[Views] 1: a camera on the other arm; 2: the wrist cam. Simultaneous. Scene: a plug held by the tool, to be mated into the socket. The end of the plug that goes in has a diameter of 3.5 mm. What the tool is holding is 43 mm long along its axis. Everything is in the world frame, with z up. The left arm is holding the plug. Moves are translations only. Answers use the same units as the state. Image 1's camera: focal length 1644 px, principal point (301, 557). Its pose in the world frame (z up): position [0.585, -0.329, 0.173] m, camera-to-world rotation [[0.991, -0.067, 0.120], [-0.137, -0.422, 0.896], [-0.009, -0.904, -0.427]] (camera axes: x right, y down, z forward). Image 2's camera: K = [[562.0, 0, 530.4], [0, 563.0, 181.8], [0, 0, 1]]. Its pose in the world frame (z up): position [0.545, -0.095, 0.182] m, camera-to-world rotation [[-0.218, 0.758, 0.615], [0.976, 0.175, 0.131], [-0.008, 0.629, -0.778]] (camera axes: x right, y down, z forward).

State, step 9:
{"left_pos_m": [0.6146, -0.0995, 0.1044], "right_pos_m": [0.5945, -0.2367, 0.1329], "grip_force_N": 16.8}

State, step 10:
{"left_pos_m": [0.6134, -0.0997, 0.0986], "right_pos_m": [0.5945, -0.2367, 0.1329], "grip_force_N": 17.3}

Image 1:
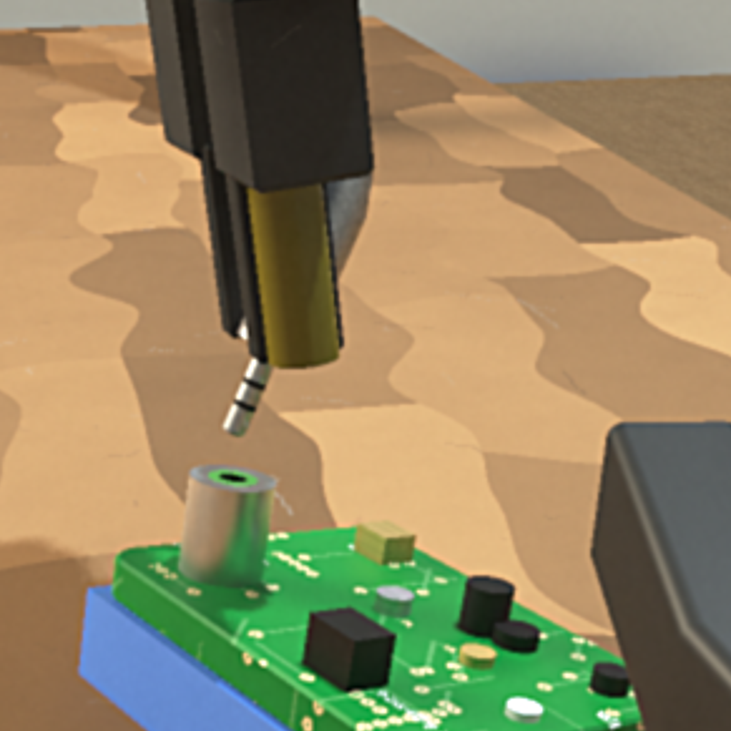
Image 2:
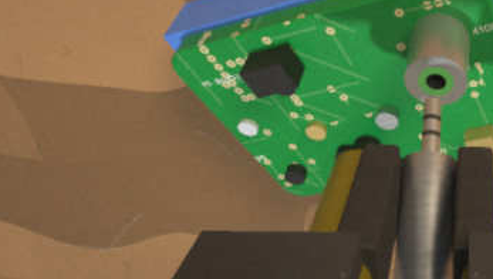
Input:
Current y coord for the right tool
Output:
-0.2367 m

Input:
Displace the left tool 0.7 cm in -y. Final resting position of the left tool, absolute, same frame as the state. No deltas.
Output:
[0.6134, -0.1067, 0.0986]

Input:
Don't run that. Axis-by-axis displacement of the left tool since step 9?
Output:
[-0.0012, -0.0002, -0.0058]
